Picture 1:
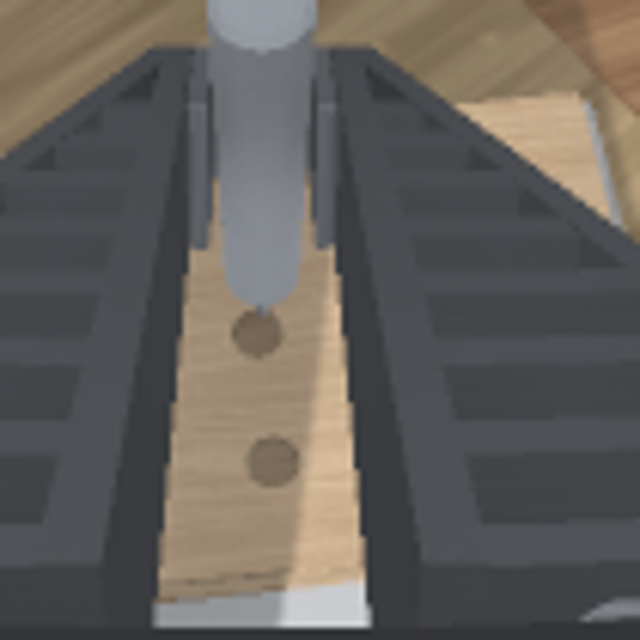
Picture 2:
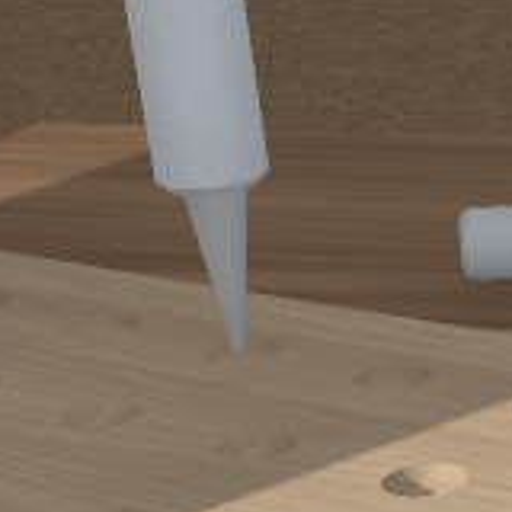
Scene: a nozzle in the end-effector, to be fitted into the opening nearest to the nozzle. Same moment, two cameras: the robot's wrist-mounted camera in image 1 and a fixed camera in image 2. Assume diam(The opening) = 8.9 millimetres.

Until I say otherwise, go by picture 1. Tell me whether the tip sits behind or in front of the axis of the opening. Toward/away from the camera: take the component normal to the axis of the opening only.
In front

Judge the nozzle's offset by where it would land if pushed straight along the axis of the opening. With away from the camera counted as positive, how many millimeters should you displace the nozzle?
1 mm

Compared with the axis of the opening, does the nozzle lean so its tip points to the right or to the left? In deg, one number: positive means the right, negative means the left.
0

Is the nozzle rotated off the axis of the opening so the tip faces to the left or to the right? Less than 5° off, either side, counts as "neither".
neither
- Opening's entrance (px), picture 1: [257, 333]
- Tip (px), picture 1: [261, 314]
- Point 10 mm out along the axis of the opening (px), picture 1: [257, 312]
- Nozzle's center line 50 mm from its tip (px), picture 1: [261, 178]
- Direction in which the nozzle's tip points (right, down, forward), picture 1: [0.01, 0.46, 0.89]
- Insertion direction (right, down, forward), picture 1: [0.01, 0.47, 0.88]
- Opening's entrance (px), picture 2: [257, 445]
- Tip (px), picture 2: [239, 348]
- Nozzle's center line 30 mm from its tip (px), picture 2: [194, 59]
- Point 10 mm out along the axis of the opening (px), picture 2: [243, 357]
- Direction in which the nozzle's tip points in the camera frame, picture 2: [0.06, 0.89, 0.46]
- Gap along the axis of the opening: 11 mm
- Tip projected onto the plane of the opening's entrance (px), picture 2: [255, 449]
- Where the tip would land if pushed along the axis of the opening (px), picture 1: [261, 338]

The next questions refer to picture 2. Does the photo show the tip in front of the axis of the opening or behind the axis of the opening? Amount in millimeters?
In front, 1 mm
